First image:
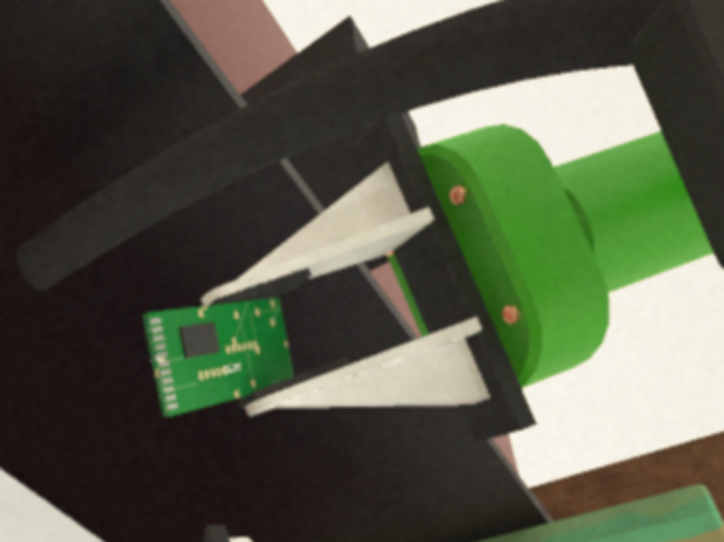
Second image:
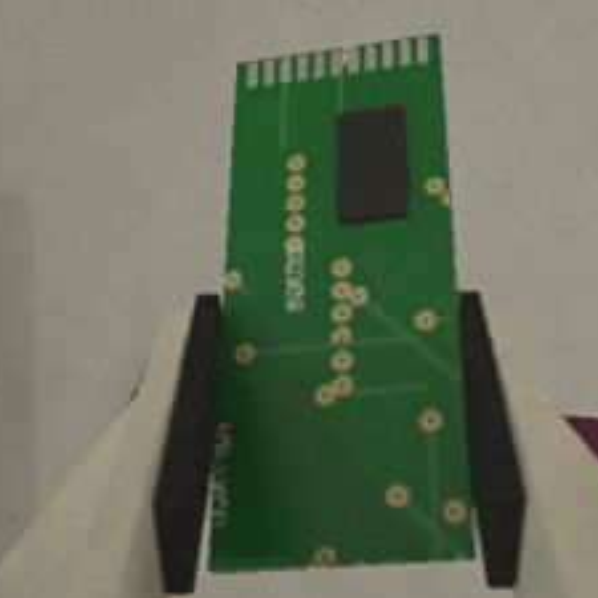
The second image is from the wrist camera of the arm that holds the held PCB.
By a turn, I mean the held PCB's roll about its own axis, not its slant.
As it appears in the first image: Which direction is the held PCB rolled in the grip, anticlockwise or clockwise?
clockwise
